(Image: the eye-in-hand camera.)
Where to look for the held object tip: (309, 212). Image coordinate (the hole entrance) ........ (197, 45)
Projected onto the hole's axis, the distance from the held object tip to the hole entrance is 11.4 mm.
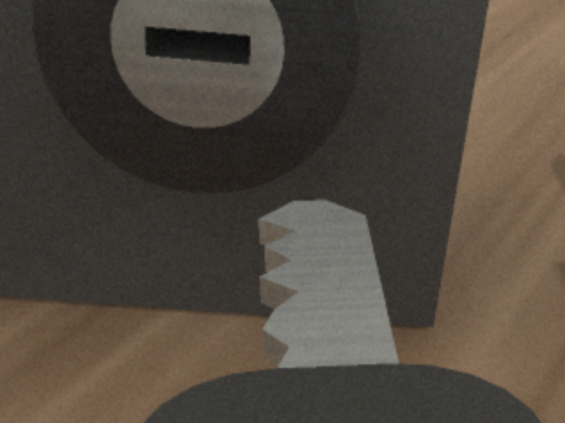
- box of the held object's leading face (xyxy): [293, 200, 325, 225]
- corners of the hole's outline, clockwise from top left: (144, 25), (250, 35), (249, 65), (145, 56)
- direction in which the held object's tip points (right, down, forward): [-0.08, -0.56, 0.83]
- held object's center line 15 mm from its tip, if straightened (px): (305, 316)
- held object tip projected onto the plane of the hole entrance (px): (312, 152)
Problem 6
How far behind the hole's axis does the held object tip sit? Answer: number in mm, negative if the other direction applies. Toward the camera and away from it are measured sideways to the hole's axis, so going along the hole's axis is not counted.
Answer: +7.3
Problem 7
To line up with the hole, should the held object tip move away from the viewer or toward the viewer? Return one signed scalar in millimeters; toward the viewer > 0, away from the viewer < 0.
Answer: +7.3
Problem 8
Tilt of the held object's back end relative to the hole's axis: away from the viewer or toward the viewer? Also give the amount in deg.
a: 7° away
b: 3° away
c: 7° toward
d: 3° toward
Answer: d
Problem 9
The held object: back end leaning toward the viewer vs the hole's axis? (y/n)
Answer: yes
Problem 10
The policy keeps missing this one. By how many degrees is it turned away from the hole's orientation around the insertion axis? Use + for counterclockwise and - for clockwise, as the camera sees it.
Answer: 5°
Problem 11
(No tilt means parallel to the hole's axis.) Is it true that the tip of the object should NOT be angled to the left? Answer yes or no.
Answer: yes
